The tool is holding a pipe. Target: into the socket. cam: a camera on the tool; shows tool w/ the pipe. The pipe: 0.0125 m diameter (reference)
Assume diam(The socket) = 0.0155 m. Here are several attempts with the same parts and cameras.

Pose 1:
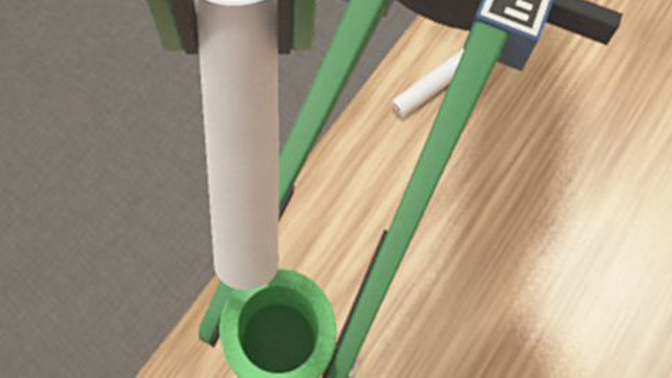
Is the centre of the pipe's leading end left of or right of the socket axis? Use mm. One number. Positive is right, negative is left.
-6.0
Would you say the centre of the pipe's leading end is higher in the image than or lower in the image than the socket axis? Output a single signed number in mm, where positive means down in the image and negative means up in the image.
-11.5
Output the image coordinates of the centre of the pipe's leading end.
[246, 262]
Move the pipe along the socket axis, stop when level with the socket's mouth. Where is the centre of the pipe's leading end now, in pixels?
[247, 265]
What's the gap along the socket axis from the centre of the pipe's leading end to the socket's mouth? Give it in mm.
Hard to tell when looking along the axis: roughly 0 to 13 mm. A look from the side would help.

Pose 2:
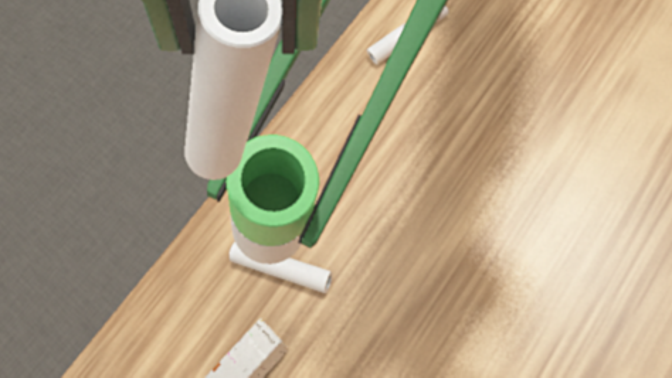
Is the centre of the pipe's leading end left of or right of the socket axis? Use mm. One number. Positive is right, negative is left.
-13.3
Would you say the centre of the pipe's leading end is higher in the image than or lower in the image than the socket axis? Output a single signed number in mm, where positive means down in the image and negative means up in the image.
-1.0
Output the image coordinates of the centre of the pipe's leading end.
[213, 151]
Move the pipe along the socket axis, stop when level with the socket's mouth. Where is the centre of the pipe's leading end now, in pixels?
[217, 174]
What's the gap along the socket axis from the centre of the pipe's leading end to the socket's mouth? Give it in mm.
Hard to tell when looking along the axis: roughly 11 to 30 mm. A look from the side would help.

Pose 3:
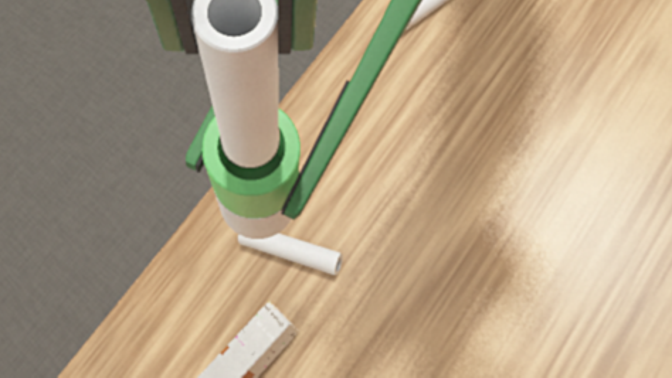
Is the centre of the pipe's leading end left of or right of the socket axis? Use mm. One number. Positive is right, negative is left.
0.0
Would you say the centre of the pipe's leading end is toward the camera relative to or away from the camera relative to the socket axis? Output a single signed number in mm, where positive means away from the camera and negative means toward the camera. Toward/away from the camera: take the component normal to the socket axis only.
0.0
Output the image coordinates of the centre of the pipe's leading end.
[250, 138]
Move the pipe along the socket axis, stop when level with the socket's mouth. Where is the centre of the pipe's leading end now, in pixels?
[251, 146]
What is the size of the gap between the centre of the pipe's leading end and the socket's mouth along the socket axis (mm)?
5.8 mm
